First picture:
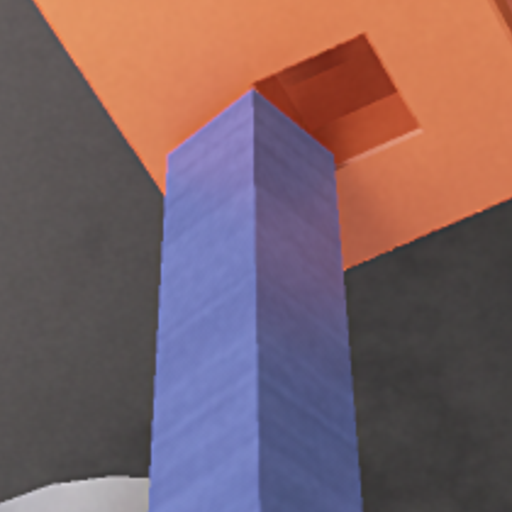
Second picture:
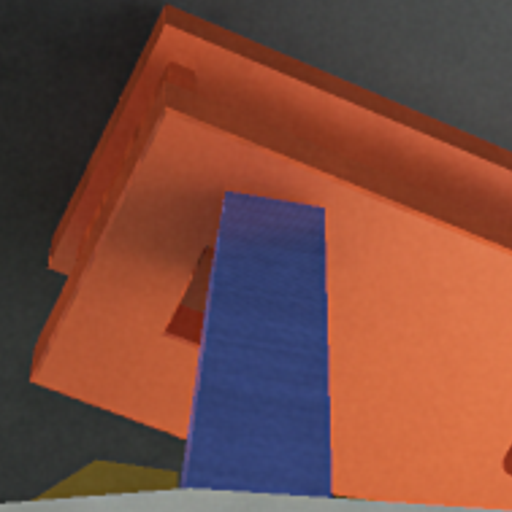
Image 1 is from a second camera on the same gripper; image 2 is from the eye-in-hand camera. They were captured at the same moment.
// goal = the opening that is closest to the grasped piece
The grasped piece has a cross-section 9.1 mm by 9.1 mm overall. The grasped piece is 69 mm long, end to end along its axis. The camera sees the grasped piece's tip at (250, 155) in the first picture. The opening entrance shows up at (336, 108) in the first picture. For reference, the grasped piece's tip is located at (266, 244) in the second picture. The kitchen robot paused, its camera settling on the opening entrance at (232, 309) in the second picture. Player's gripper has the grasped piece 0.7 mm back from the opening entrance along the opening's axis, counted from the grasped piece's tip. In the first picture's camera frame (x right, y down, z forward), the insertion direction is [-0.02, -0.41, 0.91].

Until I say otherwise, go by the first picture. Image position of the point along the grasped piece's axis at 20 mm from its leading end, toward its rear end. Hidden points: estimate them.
(253, 346)

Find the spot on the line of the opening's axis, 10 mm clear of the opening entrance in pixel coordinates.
(340, 184)

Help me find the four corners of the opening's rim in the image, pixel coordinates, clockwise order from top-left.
(253, 86), (364, 35), (419, 130), (310, 178)

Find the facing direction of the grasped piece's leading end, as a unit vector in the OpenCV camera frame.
[-0.05, -0.49, 0.87]

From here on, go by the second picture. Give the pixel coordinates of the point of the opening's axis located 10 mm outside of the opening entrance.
(237, 366)

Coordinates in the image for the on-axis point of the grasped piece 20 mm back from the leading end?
(260, 347)

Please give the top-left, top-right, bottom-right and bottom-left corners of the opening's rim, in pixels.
(208, 248), (301, 286), (257, 368), (164, 333)

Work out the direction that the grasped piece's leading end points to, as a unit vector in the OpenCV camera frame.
[0.02, -0.24, 0.97]

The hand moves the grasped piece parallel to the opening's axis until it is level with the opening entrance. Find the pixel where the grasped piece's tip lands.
(266, 241)

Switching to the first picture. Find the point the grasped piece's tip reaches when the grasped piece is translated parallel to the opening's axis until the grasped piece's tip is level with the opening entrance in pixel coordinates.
(251, 149)

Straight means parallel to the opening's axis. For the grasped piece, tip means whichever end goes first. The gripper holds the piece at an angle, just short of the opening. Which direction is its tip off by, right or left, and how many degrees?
Left, 2 degrees

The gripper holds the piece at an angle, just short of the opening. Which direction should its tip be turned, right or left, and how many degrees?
Right, 2 degrees

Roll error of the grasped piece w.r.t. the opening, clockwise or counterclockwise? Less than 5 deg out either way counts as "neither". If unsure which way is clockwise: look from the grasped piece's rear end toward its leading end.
Counterclockwise

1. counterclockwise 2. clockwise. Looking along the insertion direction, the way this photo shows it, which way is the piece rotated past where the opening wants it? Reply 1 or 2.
1

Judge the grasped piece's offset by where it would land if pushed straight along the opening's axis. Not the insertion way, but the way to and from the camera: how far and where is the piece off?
4 mm too far from the camera

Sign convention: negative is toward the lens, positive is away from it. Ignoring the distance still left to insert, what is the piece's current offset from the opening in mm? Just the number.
4

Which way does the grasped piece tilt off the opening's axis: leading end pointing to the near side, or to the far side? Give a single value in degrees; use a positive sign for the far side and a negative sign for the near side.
-5

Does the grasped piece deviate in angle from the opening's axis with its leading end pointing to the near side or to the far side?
Near side
